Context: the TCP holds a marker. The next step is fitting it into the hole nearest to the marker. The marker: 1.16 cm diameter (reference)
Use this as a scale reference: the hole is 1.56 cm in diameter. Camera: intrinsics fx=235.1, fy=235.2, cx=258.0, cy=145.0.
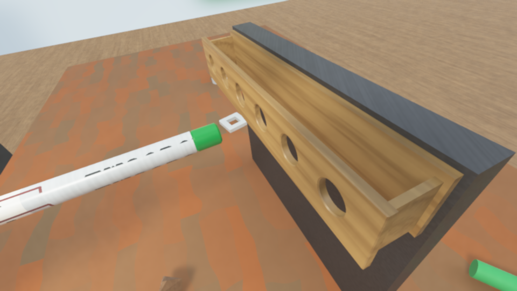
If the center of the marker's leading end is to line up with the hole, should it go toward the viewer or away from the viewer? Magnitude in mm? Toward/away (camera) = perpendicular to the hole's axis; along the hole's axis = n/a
toward, 1 mm

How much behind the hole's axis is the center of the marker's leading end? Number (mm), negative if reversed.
1

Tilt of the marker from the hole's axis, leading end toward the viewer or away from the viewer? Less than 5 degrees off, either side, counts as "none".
none
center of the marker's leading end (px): (219, 132)
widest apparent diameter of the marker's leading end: 18 px
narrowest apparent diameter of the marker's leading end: 2 px
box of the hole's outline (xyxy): [254, 104, 266, 131]
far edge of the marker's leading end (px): (218, 133)
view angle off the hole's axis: 72 degrees
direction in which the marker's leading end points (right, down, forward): [0.90, -0.35, 0.27]
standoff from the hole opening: 24 mm
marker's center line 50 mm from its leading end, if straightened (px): (120, 167)
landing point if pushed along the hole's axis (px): (259, 118)
